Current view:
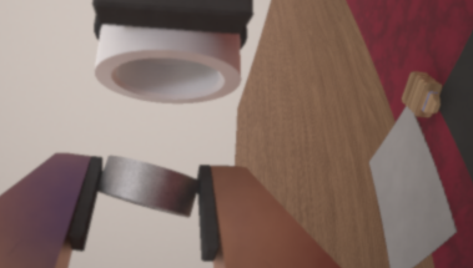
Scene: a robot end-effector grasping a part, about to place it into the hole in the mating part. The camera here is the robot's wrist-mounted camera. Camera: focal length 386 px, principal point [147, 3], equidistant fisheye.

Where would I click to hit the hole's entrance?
[167, 81]
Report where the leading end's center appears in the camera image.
[153, 170]
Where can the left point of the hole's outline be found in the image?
[115, 77]
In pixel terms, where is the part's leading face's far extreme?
[153, 175]
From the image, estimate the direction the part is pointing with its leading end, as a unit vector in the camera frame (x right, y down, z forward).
[0.28, -0.82, 0.50]
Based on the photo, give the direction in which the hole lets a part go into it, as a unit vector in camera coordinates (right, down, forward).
[0.08, -0.84, 0.53]
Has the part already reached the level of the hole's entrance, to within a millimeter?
No
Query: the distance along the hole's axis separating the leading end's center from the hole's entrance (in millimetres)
14.7
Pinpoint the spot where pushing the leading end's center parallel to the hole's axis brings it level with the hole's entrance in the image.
[159, 100]
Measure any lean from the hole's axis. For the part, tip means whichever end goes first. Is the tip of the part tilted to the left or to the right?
The tip is tilted to the right.
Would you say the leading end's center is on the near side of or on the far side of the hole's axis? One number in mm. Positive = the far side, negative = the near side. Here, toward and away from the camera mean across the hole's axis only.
11.2
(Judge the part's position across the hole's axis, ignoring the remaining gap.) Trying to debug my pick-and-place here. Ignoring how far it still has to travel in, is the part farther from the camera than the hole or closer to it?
Farther
